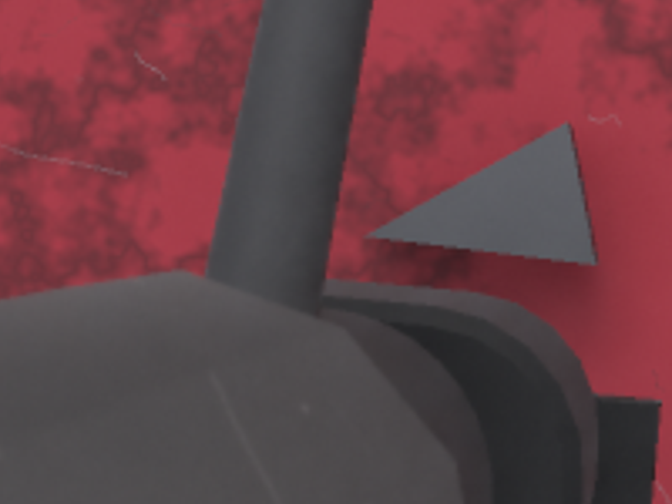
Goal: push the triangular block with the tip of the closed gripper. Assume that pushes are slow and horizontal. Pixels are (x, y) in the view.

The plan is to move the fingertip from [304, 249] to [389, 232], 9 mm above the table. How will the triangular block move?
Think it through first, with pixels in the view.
In the view, it goes mostly right.
The center of mass is at [513, 207].
The push's line passes through the center of mass.
Pushing right, through the center of mass, slides it with almost no turn.
Answer: It slides along with almost no turn.
